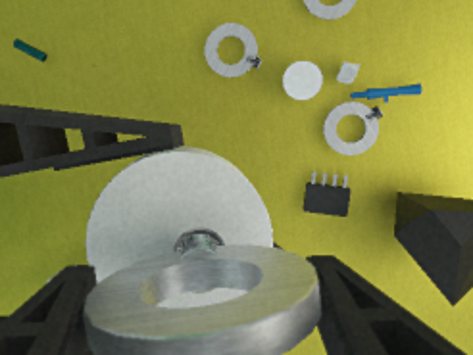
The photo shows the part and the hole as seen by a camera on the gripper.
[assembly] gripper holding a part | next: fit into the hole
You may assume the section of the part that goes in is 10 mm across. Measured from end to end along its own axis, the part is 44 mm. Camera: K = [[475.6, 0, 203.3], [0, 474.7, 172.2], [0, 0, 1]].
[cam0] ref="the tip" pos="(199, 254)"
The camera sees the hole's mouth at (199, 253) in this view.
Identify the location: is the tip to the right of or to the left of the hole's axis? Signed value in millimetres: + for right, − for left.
0.0

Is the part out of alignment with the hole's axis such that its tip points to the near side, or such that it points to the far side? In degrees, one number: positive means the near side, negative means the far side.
0
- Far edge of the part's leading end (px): (200, 274)
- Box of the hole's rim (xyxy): [176, 230, 223, 275]
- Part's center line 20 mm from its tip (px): (201, 287)
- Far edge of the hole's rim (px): (200, 275)
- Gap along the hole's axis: 0.5 mm
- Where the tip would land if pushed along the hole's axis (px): (199, 253)
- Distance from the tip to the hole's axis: 0.0 mm
